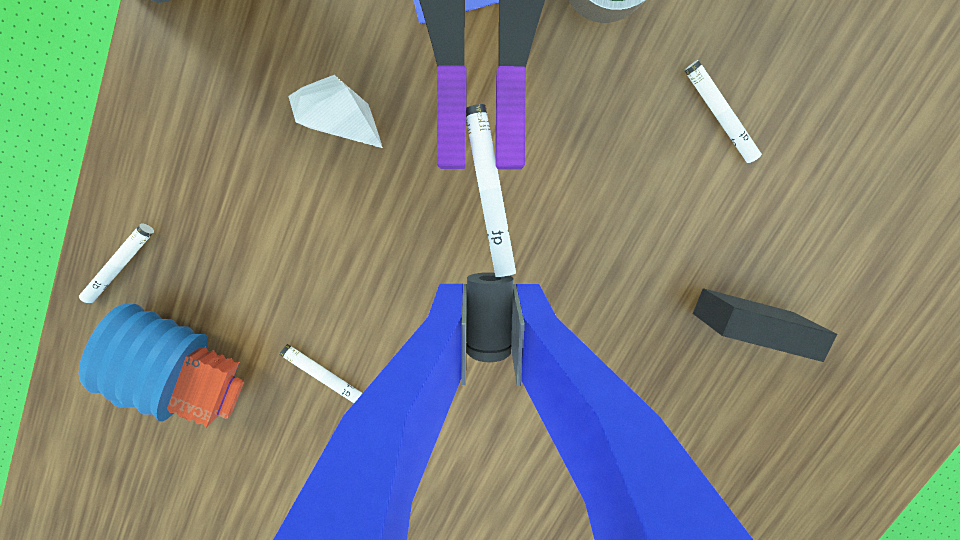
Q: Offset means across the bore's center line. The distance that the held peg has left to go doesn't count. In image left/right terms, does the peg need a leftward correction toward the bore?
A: Yes
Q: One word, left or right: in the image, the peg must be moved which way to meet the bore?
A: left
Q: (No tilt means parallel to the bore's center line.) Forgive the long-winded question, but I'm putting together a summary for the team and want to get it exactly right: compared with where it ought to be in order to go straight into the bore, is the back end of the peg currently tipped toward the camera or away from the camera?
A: Away
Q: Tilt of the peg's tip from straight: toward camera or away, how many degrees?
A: Toward, 7.3°
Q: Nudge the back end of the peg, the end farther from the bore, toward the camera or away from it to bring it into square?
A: Toward the camera
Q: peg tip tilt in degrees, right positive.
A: 11.7
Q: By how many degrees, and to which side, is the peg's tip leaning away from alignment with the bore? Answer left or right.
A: 11.7 degrees, right
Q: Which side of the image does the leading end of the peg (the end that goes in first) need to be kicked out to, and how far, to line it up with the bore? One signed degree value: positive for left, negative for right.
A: 11.7°
